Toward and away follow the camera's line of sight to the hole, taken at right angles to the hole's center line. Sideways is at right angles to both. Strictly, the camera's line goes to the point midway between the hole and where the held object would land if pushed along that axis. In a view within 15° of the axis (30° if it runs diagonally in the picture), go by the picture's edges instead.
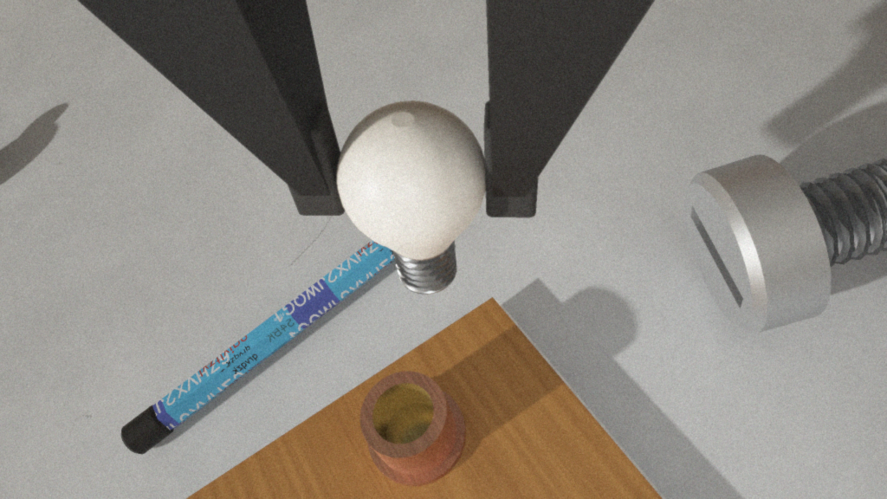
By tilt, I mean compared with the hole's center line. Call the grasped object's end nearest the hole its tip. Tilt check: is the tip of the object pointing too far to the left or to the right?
left
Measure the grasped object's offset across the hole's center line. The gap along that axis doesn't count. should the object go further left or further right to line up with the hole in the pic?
further left
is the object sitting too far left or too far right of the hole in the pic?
too far right
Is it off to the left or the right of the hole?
right
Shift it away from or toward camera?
Toward
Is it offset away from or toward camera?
Away
